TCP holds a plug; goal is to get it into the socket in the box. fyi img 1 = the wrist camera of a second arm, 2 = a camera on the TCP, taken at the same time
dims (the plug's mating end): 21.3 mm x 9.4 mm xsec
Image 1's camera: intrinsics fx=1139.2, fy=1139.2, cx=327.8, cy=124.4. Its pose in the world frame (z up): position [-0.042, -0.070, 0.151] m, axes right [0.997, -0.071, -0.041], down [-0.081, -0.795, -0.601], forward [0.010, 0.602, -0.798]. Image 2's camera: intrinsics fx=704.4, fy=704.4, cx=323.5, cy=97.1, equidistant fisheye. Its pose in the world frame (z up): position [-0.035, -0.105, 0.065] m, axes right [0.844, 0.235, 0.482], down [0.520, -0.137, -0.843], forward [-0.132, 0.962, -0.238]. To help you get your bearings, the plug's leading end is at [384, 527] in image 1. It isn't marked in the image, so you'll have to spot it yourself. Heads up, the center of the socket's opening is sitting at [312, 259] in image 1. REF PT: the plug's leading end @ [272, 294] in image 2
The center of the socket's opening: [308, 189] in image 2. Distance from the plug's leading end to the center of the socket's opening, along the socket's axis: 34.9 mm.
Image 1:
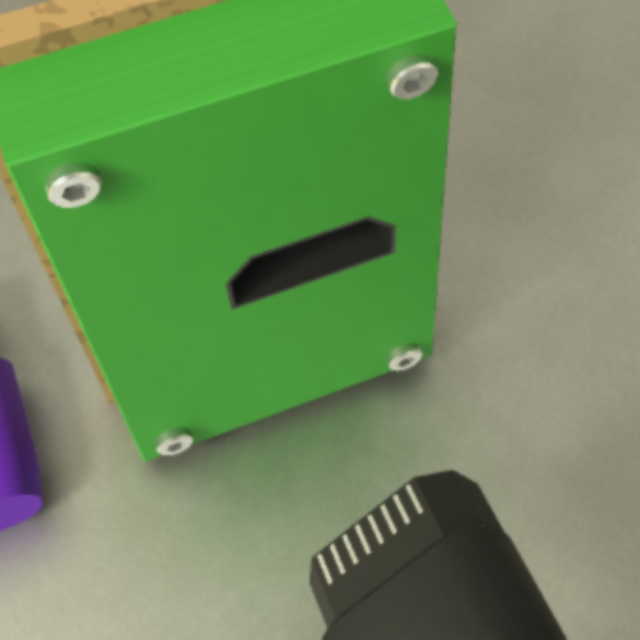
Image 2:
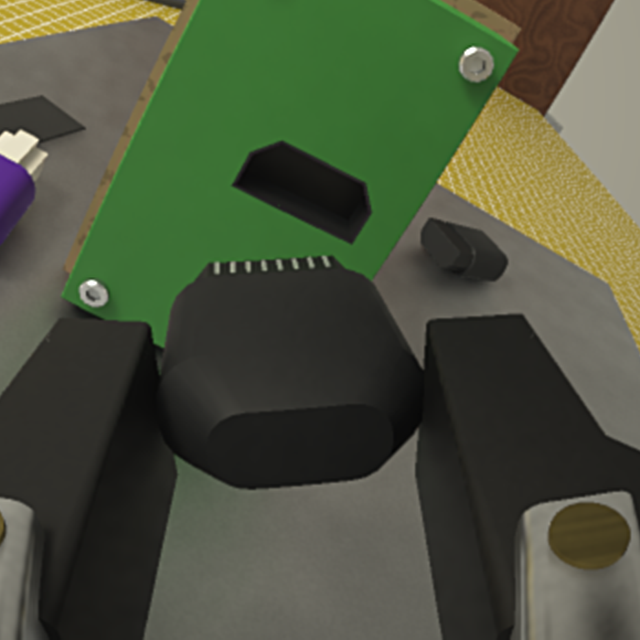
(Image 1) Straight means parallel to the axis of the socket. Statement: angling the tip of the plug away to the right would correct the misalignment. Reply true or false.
true
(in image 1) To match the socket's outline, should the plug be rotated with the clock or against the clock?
with
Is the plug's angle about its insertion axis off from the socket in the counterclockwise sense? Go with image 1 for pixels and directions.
Yes.
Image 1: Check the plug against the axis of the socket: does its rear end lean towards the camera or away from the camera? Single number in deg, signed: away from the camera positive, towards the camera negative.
-11
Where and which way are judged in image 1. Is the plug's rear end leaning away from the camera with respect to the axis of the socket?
No
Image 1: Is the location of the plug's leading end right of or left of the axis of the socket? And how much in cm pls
Left, 0.43 cm
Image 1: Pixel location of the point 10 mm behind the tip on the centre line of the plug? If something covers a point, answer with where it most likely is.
[421, 607]
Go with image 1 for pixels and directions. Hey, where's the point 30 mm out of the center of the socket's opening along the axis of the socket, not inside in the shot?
[401, 470]
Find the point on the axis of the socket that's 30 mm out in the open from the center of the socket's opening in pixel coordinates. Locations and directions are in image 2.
[306, 282]
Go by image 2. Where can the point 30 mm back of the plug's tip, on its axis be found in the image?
[297, 429]
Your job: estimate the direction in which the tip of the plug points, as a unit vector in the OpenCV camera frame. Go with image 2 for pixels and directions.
[-0.14, -0.11, 0.98]
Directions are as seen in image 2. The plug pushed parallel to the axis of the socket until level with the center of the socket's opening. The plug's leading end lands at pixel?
[283, 182]
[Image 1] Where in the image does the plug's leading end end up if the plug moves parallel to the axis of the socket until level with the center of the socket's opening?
[282, 273]
